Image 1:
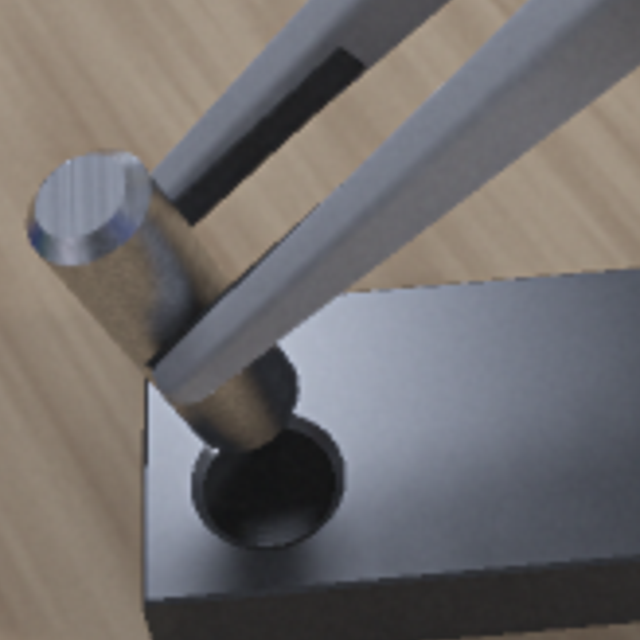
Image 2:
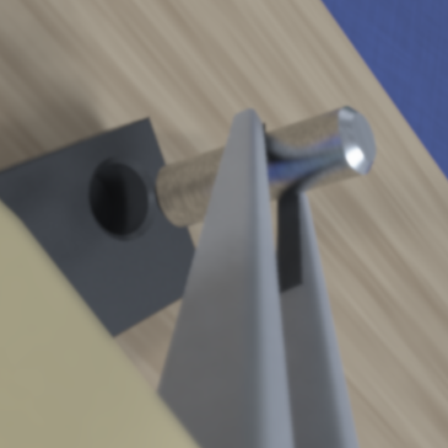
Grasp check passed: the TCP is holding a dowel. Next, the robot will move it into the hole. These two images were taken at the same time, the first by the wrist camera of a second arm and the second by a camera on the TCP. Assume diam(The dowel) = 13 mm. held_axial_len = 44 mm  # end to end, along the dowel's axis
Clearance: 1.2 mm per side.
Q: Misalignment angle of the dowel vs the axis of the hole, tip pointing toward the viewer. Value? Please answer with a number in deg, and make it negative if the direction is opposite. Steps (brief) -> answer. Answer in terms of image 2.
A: Tip at (169, 197)
30 mm back along its center line: (297, 158)
If it were straight, that would be at (276, 175)
The difference has a component of 28.9 px away from the viewer
At about 3.66 px/mm, that's 28.9 / 3.66 = 7.9 mm
Its back end leans asin(7.9 / 30) = 15° that way, so its tip points toward the viewer
Answer: +15

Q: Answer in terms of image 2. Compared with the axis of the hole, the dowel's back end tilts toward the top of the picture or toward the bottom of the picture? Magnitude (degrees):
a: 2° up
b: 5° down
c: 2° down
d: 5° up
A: d

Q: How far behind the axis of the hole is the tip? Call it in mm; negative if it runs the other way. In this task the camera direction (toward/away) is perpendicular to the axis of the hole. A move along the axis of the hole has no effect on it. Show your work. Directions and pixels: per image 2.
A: Image 2: tip at (169, 197), hole at (123, 198)
Image 1: tip at (250, 405), hole at (268, 479)
Let g be the gap along the axis, d the offset away from image 2's camera, and s the offset downward in image 2
s ≈ 1.9 mm
In image 2 it looks 8.9 mm out along the axis: 0.62 g + 0.79 d - 0.01 s = 8.9
In image 1 it looks -0.5 mm across the axis (right is positive): -0.96 d + 0.29 s = -0.5
Solving: g = 13.0 mm, d = 1.1 mm
Answer: +1.1
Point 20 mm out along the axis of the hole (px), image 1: (251, 387)
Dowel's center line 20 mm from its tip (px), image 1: (179, 318)
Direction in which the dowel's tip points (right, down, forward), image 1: [0.30, 0.58, 0.76]
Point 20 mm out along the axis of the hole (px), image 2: (186, 184)
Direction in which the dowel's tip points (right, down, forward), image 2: [-0.86, 0.27, 0.43]
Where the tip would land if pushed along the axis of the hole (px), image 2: (129, 206)
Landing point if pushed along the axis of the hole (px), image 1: (260, 464)

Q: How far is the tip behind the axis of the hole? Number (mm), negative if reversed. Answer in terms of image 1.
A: +2.1

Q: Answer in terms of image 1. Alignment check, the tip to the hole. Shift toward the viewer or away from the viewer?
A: Toward
